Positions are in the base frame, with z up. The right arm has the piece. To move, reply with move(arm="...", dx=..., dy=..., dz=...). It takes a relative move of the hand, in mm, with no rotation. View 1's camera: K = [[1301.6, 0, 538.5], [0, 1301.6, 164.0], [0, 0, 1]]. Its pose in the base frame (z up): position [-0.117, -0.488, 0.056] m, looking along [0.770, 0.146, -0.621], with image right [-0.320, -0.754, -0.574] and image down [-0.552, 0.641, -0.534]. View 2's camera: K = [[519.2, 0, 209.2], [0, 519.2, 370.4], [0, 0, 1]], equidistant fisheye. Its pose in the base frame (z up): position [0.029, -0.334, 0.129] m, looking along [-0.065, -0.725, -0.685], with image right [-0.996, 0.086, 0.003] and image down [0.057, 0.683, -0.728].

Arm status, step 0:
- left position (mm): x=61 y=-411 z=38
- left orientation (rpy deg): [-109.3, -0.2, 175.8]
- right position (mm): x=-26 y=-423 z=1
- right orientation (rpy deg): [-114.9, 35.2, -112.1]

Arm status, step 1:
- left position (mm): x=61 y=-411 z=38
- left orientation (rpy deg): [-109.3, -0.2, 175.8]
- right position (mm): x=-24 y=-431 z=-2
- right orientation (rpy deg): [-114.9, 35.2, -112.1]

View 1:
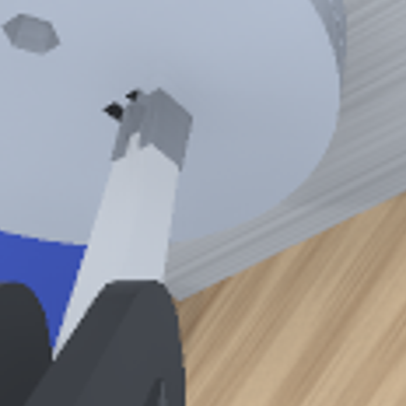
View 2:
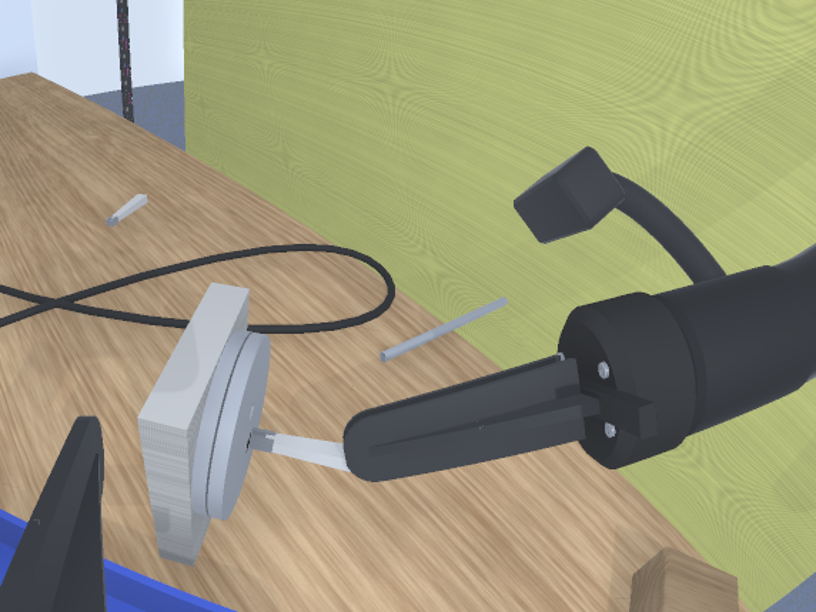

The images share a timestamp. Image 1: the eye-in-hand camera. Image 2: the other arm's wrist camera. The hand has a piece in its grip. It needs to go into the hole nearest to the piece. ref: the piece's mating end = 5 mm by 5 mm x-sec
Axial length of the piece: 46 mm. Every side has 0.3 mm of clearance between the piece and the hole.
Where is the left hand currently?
x=61 y=-411 z=38
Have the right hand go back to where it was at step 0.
move(arm="right", dx=-2, dy=8, dz=3)
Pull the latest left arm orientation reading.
[-109.3, -0.2, 175.8]
